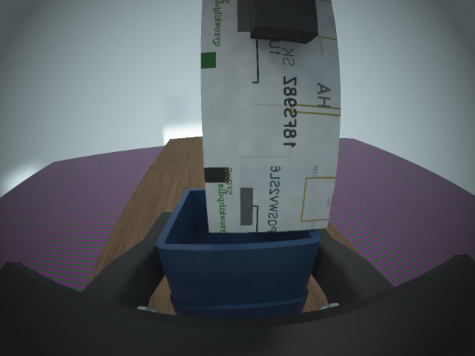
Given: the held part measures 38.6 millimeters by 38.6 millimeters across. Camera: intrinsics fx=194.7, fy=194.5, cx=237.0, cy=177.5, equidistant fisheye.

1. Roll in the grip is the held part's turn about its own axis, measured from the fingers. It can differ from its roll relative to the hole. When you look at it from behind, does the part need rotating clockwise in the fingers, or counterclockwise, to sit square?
counterclockwise

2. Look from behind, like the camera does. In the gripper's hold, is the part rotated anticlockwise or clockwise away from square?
It's rotated clockwise by 3 degrees.

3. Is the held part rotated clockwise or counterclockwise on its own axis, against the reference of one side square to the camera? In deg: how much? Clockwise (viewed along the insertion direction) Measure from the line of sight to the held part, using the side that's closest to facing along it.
counterclockwise, 8°

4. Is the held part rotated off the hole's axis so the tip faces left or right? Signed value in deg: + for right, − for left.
0

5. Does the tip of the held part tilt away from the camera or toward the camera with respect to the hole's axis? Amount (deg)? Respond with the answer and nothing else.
0°

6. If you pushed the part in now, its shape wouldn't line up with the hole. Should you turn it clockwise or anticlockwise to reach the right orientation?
Turn it anticlockwise.

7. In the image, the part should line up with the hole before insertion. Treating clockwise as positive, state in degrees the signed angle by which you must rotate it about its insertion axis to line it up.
-3°

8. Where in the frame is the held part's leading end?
(263, 207)

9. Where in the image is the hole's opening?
(236, 209)

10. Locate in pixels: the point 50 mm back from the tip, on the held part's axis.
(264, 77)

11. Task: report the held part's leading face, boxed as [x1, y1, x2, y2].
[212, 190, 323, 233]

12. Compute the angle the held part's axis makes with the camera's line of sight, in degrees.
64°

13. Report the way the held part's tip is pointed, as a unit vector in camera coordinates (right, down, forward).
[0.02, 0.96, 0.30]

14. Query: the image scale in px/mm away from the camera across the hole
1.1

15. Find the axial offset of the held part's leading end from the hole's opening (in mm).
1 mm

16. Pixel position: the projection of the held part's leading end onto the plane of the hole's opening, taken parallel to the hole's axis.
(263, 208)

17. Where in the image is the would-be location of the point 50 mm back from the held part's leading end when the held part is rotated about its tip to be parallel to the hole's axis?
(264, 77)
